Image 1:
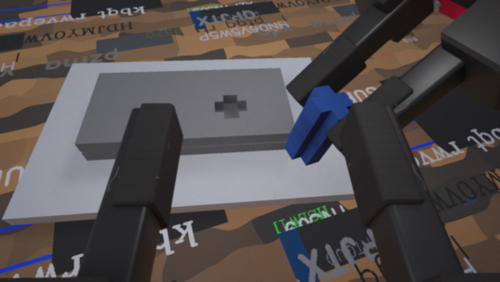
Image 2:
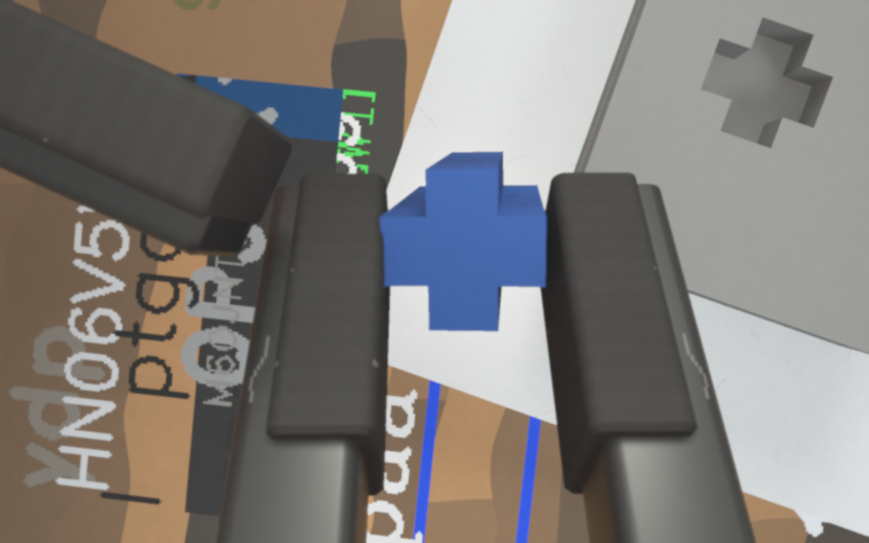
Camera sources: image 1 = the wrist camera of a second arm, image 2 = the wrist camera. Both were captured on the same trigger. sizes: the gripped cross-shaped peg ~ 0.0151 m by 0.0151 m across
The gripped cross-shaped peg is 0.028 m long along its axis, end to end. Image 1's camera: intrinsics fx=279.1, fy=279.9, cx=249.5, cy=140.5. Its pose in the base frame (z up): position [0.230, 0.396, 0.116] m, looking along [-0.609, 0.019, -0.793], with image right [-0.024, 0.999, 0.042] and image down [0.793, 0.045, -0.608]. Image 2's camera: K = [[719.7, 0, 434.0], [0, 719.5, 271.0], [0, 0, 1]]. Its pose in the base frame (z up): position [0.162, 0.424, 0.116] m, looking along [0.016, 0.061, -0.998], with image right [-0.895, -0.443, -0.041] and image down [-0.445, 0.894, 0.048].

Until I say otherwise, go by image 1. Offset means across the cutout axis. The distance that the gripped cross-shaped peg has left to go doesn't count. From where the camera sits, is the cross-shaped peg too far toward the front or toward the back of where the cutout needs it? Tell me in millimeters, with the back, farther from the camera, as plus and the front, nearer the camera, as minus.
-23 mm

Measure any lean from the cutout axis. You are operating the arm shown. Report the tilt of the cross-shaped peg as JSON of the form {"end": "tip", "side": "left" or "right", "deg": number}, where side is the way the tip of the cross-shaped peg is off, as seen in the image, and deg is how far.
{"end": "tip", "side": "left", "deg": 10.4}

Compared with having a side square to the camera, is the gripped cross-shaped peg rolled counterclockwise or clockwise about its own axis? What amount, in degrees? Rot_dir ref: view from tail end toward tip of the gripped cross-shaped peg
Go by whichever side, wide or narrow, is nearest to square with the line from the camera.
32.8 degrees clockwise

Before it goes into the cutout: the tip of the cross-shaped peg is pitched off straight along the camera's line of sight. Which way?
Toward the lens

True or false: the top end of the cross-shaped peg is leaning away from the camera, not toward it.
True

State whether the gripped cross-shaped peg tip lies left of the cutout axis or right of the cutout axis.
Right

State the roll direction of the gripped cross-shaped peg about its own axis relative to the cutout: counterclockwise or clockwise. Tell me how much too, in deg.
19.9 degrees counterclockwise
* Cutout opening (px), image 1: (230, 106)
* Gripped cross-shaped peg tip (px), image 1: (302, 149)
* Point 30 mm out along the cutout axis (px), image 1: (230, 52)
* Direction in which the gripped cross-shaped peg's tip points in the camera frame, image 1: [-0.22, 0.60, 0.77]
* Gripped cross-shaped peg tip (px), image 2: (478, 210)
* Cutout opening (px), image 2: (766, 83)
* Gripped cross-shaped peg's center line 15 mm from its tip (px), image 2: (471, 229)
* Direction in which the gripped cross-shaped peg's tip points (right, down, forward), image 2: [0.11, -0.22, 0.97]
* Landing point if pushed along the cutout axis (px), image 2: (477, 211)
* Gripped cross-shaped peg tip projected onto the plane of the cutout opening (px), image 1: (301, 154)
